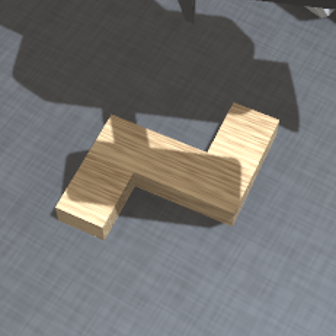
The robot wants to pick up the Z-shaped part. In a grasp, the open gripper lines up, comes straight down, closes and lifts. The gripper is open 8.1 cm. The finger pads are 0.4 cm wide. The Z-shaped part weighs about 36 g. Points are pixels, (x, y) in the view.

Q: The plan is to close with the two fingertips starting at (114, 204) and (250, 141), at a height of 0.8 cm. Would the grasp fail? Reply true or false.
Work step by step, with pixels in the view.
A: Way in: a finger hits the Z-shaped part at (110, 196).
Answer: true
